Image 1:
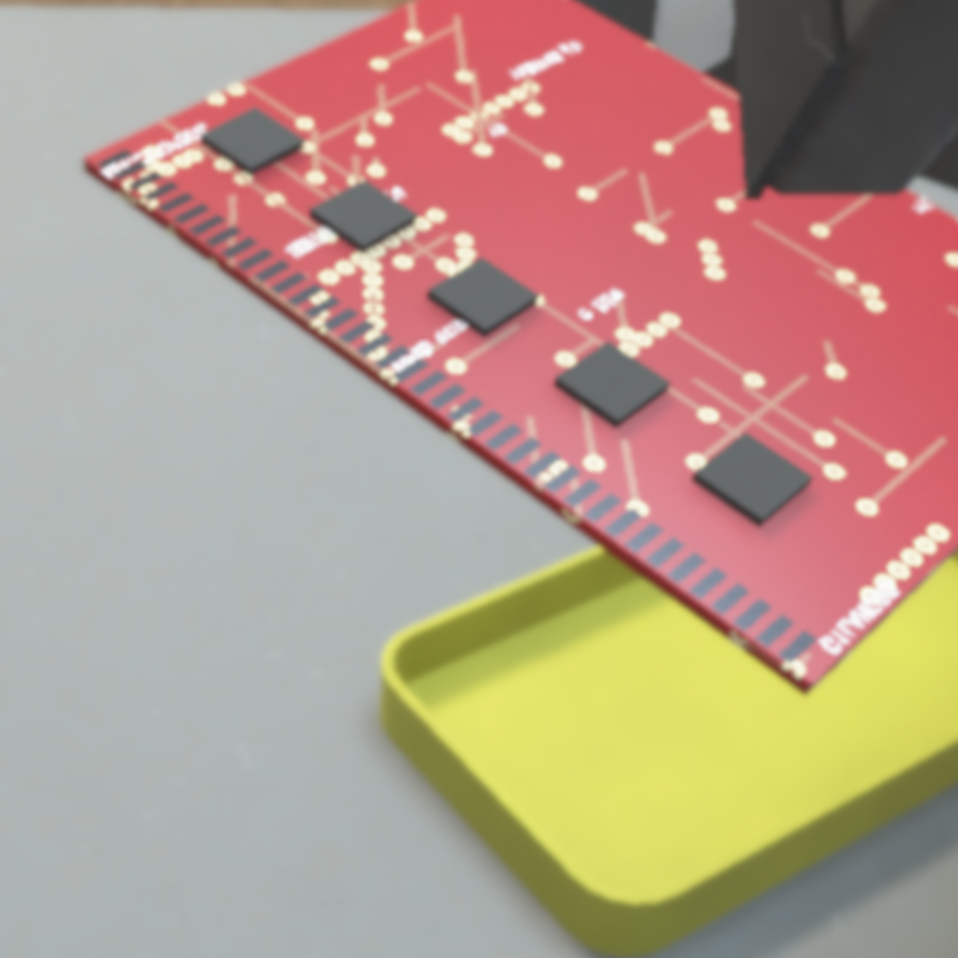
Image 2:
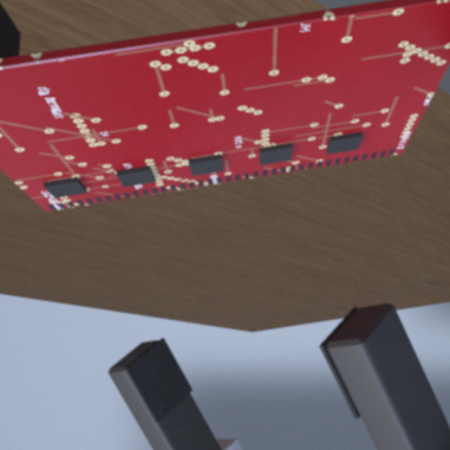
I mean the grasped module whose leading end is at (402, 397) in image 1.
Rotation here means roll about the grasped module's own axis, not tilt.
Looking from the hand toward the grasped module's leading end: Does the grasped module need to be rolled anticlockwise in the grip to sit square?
No
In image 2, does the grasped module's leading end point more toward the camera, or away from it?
Away
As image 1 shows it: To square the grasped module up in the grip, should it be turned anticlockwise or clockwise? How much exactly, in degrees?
9.5 degrees anticlockwise
